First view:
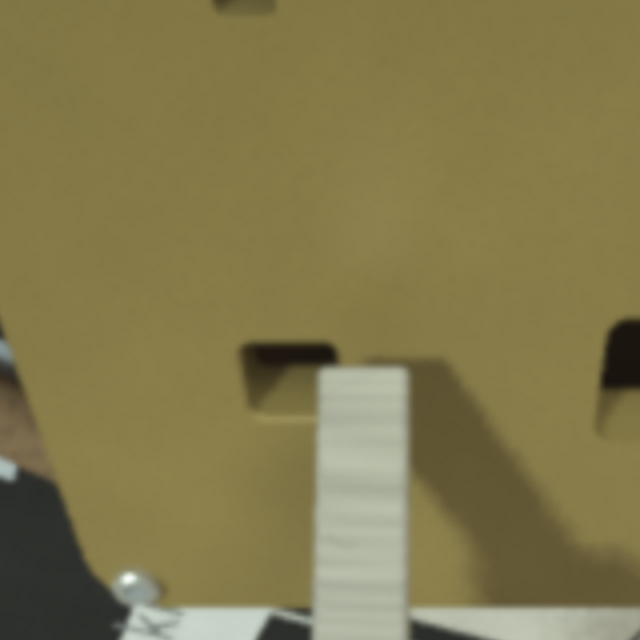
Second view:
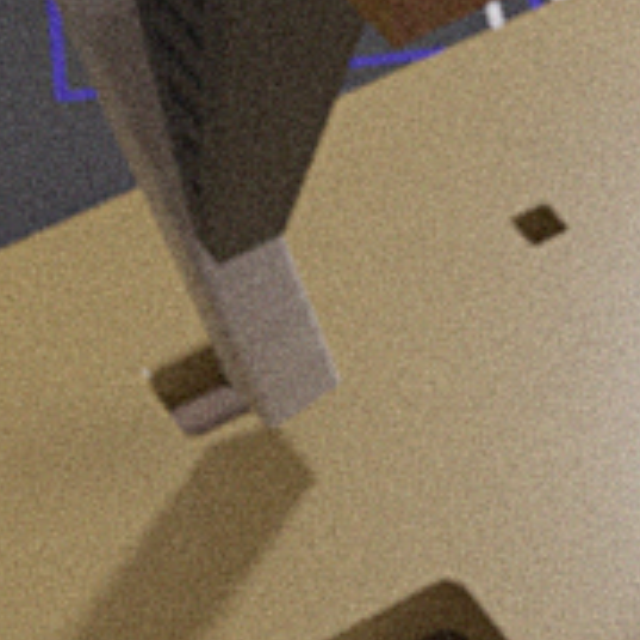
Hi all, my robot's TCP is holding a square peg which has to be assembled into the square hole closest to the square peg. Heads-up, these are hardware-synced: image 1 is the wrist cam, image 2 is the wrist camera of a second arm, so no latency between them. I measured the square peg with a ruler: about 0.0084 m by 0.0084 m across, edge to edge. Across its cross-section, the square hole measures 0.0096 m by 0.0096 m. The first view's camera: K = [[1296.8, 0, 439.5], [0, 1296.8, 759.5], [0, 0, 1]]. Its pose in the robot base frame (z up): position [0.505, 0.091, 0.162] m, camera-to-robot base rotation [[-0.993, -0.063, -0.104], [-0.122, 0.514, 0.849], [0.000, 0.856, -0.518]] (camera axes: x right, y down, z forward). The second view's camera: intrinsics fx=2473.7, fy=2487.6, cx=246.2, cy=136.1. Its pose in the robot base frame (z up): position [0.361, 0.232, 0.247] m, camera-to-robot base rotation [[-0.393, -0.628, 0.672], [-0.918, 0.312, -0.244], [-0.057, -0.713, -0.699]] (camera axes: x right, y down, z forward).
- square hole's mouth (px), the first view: (292, 382)
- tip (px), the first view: (365, 389)
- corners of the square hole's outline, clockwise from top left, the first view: (238, 345), (337, 345), (343, 418), (250, 418)
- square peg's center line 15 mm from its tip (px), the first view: (363, 529)
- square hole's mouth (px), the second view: (207, 385)
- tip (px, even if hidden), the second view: (284, 380)
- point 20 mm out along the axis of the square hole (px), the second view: (192, 243)
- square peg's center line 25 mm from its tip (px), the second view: (217, 226)
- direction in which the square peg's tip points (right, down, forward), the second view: [0.24, 0.61, 0.76]
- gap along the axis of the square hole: 5.6 mm
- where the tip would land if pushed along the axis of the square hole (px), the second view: (286, 418)
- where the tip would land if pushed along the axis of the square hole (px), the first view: (367, 348)

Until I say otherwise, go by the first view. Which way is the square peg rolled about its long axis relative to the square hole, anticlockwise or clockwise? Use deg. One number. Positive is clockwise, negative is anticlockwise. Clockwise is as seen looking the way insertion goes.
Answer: 0

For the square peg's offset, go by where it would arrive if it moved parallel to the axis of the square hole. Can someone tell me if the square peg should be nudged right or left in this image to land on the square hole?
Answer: It should be nudged left.

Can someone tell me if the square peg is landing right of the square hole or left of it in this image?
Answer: It's landing right of it.

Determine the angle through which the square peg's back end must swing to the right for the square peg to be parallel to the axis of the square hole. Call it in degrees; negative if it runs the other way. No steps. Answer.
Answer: -2

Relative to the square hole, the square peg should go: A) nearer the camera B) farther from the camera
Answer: B

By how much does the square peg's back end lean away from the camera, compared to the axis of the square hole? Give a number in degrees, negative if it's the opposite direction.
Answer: 13

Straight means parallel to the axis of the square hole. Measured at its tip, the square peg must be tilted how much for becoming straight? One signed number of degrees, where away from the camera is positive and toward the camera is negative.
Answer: +13°

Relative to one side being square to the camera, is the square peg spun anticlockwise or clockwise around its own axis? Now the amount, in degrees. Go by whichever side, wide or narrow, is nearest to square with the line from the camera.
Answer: 3° anticlockwise
